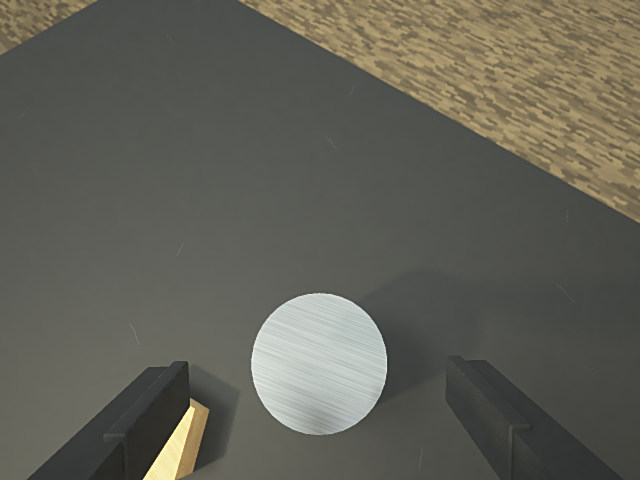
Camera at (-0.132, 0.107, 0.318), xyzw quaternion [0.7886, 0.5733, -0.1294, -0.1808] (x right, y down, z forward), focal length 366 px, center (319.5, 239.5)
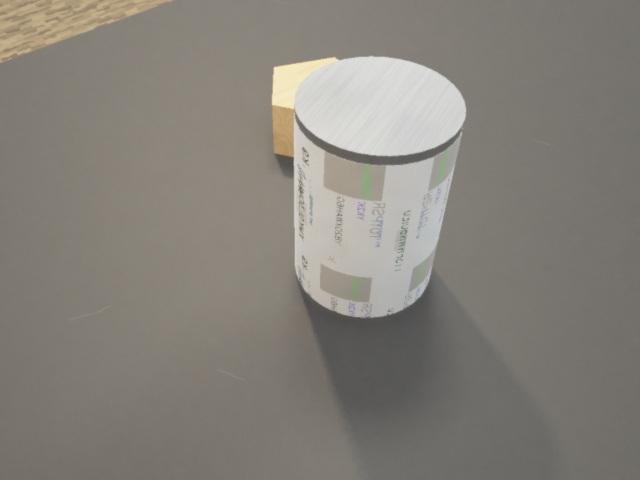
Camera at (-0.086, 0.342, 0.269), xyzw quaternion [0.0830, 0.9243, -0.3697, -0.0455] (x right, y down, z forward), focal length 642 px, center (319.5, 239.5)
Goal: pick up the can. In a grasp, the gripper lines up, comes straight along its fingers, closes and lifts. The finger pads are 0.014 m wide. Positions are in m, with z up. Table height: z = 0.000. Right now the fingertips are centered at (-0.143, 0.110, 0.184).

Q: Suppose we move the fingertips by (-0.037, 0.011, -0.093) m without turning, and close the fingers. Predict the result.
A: It's held firmly, and lifts cleanly.

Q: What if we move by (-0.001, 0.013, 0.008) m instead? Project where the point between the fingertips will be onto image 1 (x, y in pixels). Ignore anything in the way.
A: (354, 362)

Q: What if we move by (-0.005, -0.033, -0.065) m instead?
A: (251, 405)
